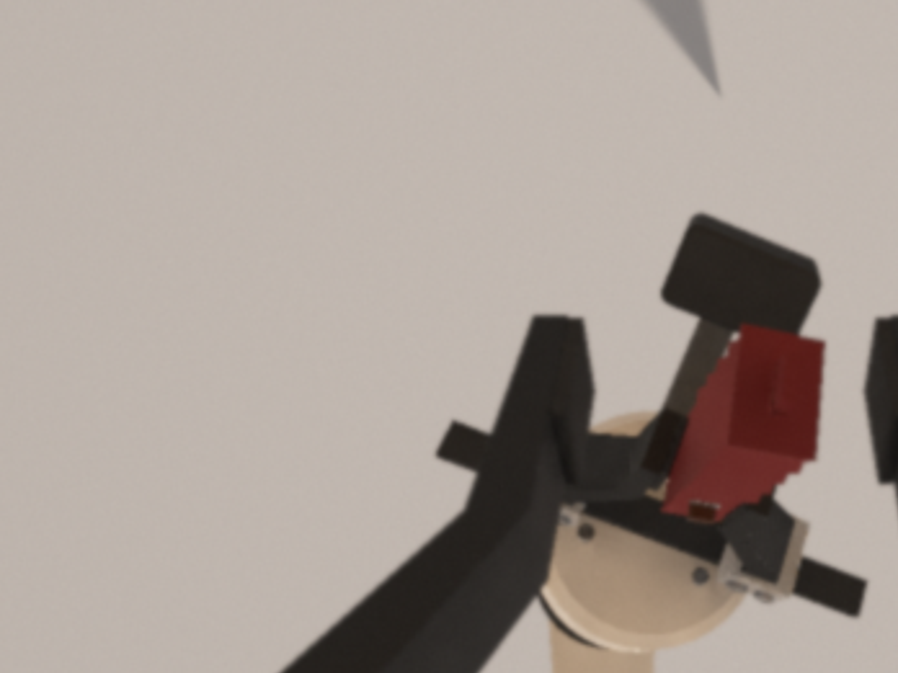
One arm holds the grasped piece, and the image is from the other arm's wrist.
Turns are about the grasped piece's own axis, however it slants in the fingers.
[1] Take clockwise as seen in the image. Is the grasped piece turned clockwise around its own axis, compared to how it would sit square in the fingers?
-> no

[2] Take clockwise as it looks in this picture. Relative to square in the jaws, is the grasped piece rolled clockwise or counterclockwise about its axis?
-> counterclockwise

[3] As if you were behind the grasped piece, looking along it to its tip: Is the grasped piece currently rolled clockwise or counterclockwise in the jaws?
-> clockwise
